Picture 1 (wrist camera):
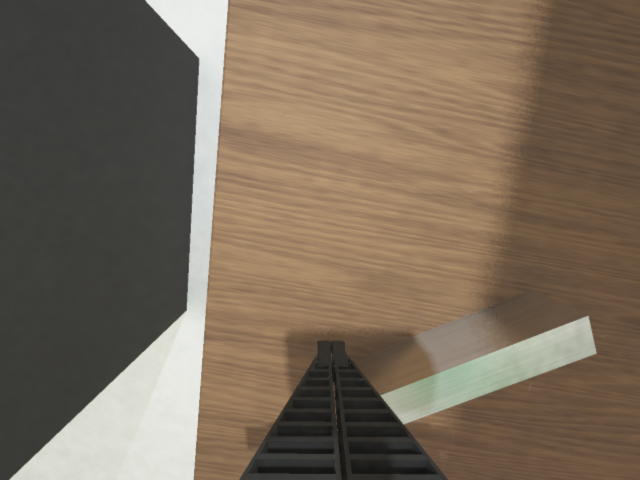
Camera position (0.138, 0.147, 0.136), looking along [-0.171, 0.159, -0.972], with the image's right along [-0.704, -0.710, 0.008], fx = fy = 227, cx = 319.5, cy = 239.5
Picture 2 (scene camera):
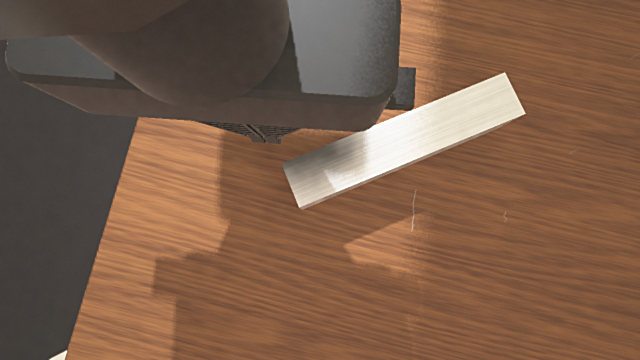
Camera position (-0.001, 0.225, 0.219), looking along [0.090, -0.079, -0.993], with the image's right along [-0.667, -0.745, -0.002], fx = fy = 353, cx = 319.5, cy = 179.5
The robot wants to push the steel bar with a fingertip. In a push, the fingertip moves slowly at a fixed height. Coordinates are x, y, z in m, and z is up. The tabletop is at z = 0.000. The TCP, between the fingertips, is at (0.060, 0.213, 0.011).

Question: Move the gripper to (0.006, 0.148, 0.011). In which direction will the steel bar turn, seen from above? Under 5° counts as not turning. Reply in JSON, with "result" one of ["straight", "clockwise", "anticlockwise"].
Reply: {"result": "straight"}
